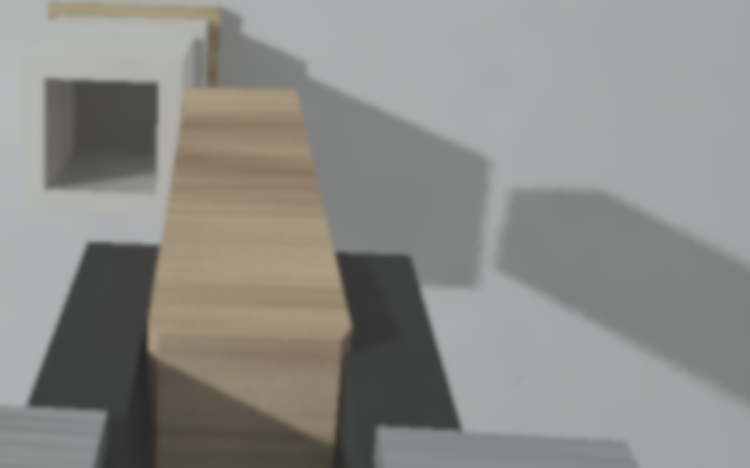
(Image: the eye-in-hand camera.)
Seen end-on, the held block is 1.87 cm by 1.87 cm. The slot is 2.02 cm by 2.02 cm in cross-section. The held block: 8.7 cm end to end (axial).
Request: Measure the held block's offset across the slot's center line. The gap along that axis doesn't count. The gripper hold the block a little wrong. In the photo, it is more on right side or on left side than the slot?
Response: Right side
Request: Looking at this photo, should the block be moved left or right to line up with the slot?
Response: It should be moved left.
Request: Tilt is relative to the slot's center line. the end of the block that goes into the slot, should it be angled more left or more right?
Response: right
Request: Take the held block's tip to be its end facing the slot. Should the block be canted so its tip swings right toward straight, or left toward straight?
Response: Right
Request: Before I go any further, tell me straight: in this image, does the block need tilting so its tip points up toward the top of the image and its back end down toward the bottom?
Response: No
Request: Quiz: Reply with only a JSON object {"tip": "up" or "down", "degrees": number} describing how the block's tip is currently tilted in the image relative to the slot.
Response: {"tip": "up", "degrees": 5}
